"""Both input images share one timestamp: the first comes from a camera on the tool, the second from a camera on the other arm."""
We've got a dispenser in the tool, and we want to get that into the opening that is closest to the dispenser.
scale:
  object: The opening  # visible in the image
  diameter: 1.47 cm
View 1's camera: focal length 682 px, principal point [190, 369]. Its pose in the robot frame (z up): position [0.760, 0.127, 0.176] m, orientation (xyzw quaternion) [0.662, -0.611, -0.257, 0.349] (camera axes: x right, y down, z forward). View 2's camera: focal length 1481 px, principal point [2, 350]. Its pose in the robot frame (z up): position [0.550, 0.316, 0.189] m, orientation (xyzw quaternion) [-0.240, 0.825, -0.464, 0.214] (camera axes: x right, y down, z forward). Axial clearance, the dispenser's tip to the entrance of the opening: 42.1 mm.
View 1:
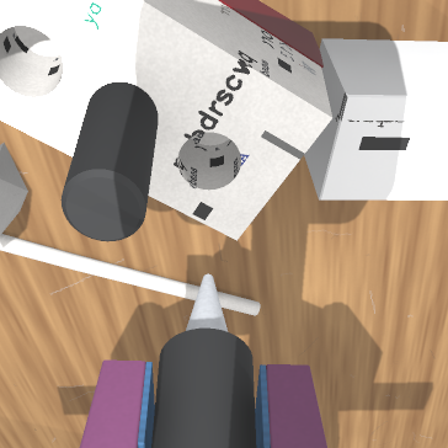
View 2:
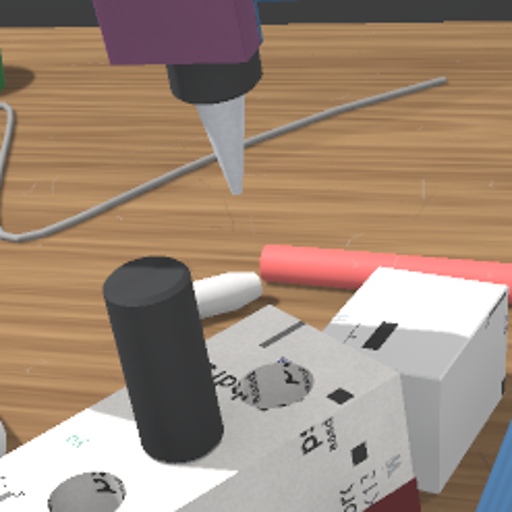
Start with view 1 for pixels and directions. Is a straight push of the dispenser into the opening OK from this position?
Yes. It's lined up and straight, so guide it straight in.
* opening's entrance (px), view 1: [209, 162]
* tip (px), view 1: [208, 277]
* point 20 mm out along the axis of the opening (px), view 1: [207, 212]
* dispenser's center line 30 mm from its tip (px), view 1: [205, 400]
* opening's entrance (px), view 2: [275, 385]
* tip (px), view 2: [237, 192]
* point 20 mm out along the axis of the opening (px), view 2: [258, 297]
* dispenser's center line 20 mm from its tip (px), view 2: [218, 89]
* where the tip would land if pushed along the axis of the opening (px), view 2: [273, 383]
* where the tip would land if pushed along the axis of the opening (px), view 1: [211, 160]
